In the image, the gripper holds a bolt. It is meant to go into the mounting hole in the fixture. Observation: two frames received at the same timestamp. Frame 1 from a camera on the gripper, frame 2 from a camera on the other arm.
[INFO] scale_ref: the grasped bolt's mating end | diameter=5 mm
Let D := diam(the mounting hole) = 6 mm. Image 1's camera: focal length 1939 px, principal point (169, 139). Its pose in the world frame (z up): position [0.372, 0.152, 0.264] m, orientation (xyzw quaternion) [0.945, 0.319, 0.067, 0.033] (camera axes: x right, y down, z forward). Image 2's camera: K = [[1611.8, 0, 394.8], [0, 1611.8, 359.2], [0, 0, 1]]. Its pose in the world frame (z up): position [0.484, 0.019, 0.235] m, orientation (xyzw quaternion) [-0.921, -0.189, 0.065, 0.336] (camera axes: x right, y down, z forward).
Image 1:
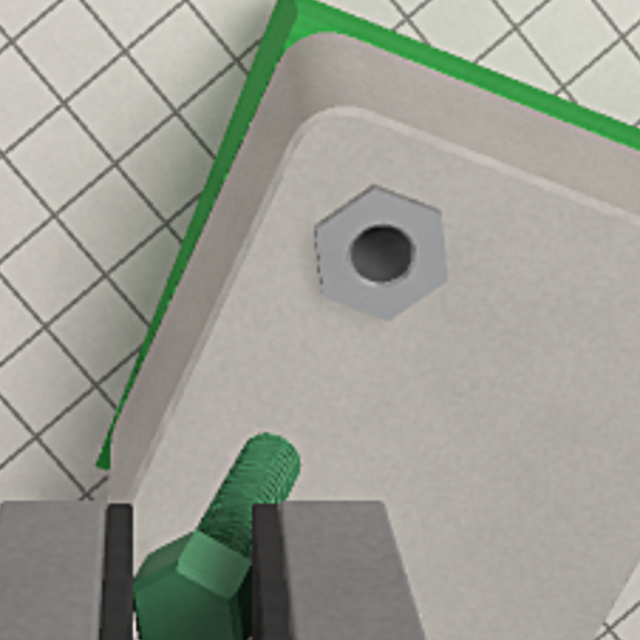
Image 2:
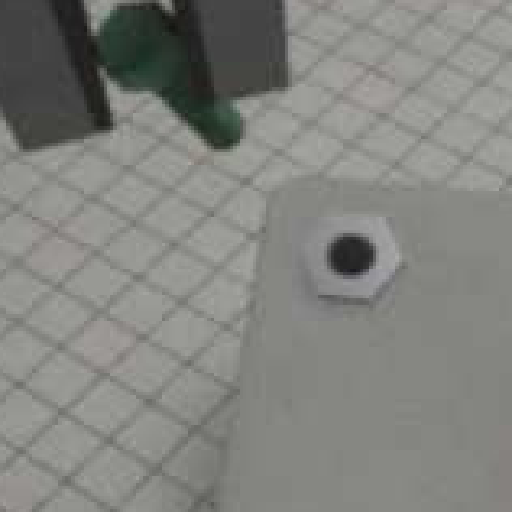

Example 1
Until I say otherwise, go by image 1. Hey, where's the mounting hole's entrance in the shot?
(381, 255)

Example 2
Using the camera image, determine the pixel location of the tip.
(271, 459)

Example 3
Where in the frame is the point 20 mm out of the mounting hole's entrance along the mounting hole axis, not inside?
(405, 351)

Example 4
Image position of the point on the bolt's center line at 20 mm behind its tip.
(194, 602)

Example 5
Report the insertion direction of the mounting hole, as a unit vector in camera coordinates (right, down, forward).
[0.00, -0.36, 0.93]

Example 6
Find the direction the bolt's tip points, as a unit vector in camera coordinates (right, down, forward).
[0.32, -0.35, 0.88]

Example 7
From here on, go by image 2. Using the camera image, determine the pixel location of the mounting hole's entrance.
(351, 255)

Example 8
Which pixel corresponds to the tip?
(225, 131)

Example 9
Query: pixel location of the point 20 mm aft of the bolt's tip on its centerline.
(140, 46)

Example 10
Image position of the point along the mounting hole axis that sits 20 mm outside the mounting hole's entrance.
(342, 177)

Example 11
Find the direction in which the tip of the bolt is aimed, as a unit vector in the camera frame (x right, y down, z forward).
[0.33, 0.29, 0.90]

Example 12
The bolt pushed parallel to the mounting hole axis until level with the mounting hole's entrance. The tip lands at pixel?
(260, 283)

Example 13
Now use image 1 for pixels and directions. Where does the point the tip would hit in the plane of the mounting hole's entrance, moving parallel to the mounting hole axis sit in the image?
(253, 262)

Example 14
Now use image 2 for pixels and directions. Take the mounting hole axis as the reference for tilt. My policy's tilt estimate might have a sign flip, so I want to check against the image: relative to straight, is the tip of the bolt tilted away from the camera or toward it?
The tip is tilted away from the camera.

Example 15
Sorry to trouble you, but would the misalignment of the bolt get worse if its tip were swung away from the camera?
Yes

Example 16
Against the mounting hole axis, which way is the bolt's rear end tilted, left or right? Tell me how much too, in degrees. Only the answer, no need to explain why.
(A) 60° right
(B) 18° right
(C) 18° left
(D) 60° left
C

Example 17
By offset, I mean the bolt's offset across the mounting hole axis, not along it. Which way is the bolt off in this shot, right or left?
It's off to the left.

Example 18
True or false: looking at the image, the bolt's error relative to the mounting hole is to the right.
False

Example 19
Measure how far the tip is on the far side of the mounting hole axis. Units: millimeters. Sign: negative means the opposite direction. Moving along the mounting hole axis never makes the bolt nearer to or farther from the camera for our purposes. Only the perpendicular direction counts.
-2.0
